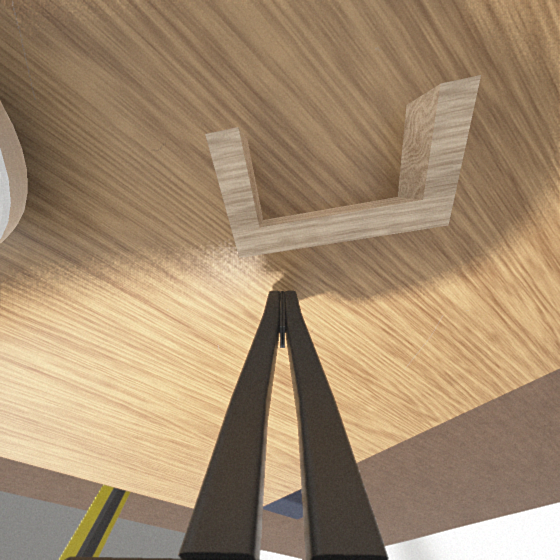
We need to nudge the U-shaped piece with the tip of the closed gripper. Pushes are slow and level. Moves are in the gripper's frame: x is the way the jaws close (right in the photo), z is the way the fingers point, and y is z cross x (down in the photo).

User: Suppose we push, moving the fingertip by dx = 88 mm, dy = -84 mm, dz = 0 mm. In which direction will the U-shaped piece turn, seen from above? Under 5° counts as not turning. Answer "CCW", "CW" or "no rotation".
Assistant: CCW

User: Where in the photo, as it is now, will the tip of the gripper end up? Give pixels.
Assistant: (434, 176)

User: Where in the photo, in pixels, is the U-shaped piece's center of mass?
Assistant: (332, 201)

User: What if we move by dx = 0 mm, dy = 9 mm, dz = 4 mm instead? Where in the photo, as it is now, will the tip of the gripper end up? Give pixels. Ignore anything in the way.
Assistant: (282, 307)

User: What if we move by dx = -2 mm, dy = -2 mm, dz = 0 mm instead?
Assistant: (279, 298)
